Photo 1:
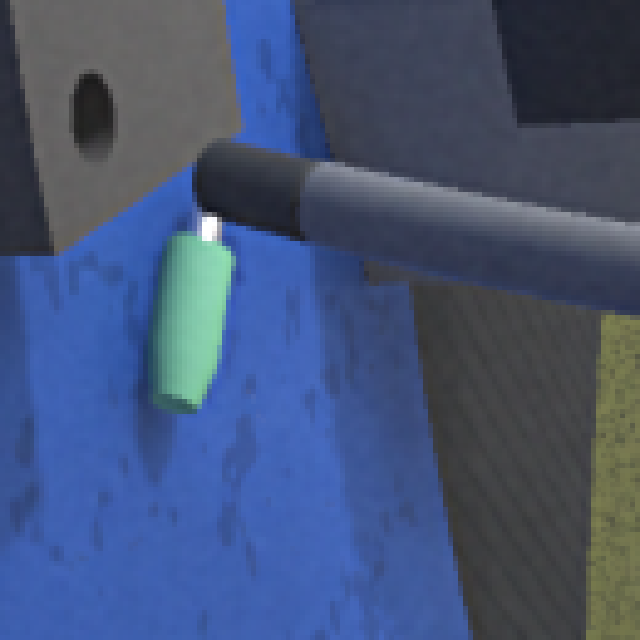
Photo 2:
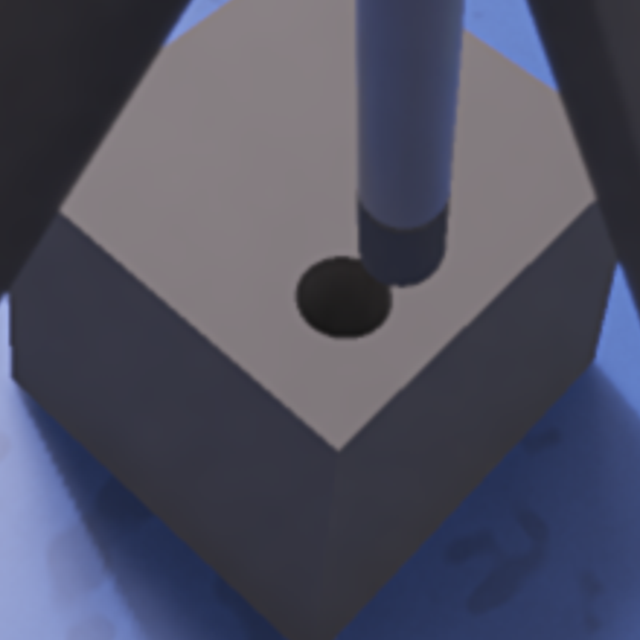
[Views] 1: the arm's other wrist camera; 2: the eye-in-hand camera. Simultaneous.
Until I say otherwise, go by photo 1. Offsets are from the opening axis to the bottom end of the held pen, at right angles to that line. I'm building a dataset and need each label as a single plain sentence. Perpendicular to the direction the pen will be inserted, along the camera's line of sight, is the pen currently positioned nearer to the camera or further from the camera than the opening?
It is positioned further from the camera.

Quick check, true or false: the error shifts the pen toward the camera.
False

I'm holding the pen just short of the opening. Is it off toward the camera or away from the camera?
It's off away from the camera.

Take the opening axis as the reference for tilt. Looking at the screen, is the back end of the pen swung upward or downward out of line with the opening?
downward

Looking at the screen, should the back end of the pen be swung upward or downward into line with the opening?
upward

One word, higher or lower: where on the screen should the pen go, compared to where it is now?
higher

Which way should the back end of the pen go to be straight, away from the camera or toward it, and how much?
Away from the camera, 13 degrees.
